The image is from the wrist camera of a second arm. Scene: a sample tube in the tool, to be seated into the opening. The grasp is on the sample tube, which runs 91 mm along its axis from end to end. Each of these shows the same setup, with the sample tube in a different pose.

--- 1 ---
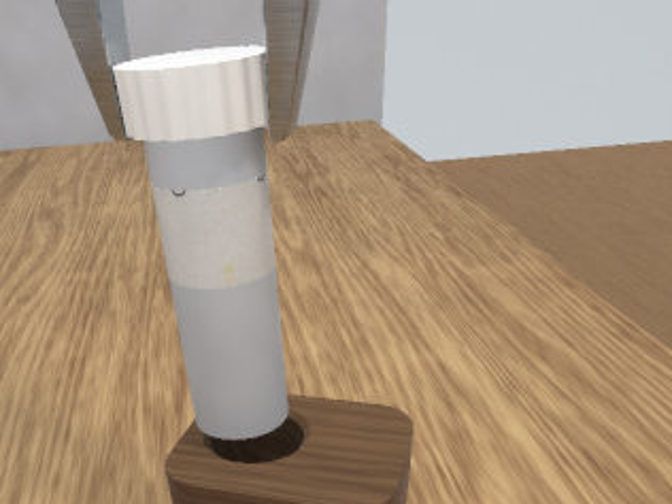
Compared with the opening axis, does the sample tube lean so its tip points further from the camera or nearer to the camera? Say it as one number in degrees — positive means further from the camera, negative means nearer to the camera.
-0.8
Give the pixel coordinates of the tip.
(242, 416)

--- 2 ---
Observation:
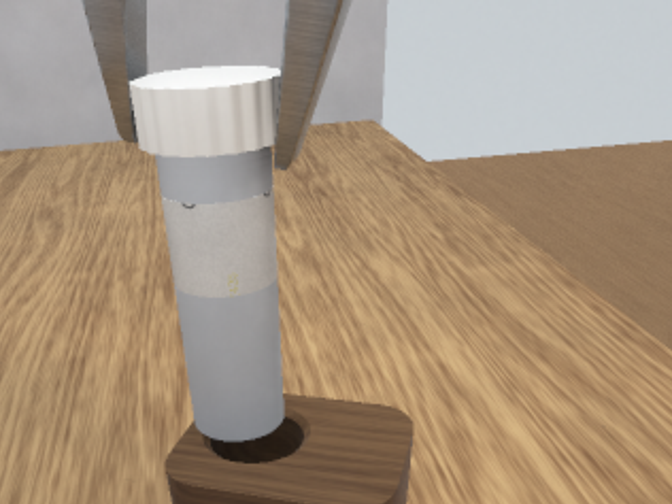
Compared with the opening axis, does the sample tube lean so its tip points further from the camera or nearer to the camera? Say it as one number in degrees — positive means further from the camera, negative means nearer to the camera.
0.0
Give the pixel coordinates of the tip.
(239, 418)

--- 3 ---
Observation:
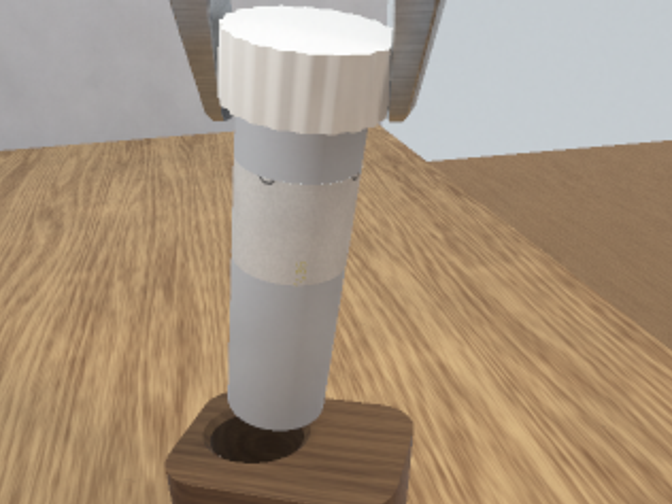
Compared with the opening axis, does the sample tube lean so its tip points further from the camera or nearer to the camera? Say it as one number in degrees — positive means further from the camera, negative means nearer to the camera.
8.5
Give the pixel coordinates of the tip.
(275, 401)

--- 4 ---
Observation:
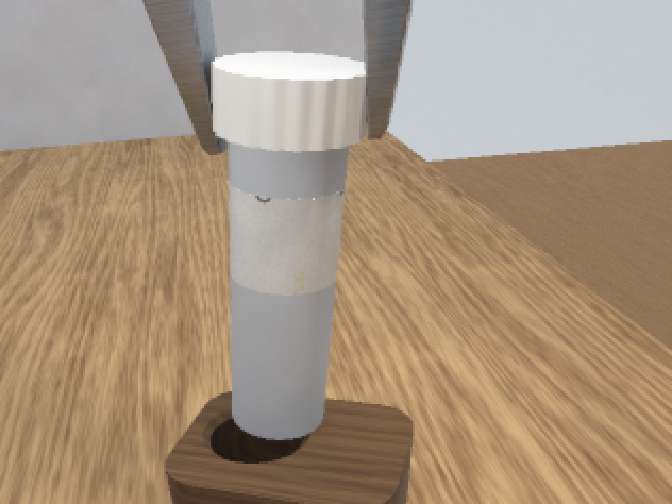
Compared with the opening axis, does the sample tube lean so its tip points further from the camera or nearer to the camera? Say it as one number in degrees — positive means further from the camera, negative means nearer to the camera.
2.4
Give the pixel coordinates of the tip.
(277, 415)

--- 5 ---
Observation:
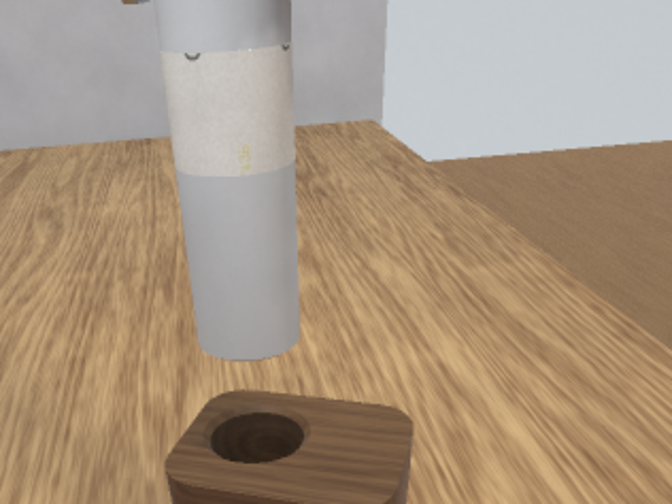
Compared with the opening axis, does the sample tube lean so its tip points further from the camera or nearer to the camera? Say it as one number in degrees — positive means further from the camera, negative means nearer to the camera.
0.0
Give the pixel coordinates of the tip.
(249, 340)

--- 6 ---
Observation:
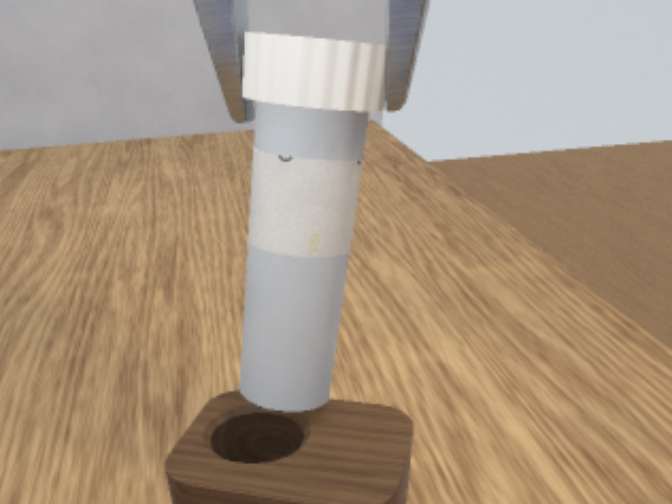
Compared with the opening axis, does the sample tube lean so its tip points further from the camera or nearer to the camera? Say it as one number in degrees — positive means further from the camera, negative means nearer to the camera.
-4.9
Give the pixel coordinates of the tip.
(284, 394)

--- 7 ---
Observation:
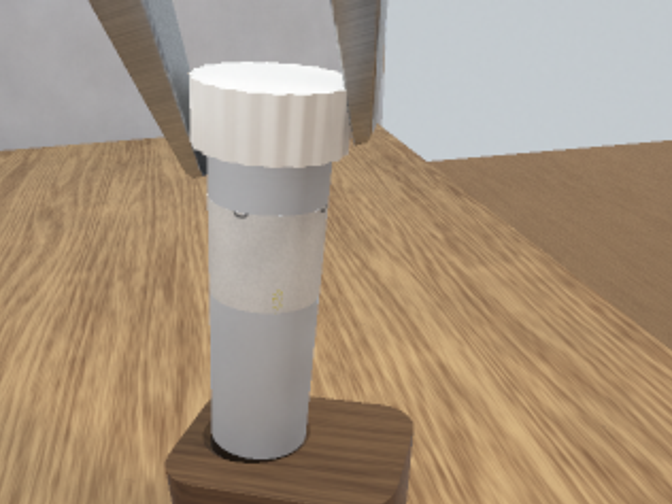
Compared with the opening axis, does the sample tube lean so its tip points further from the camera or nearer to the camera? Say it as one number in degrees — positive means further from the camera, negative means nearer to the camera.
2.7
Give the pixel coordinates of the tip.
(258, 433)

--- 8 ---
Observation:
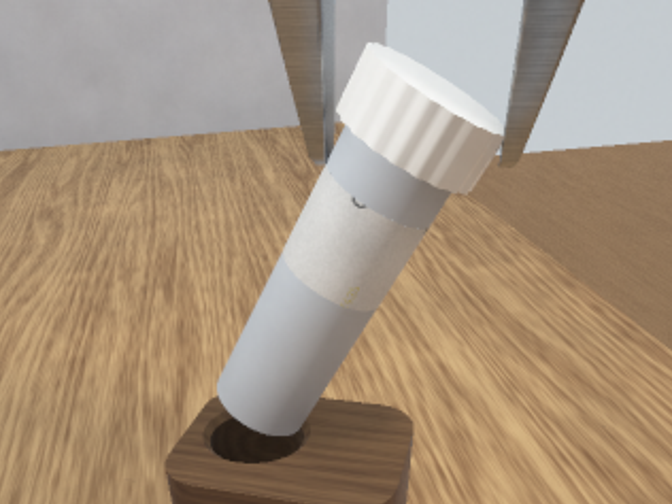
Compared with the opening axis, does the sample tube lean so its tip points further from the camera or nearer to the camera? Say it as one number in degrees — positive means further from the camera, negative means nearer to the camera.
8.2
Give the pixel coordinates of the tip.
(259, 404)
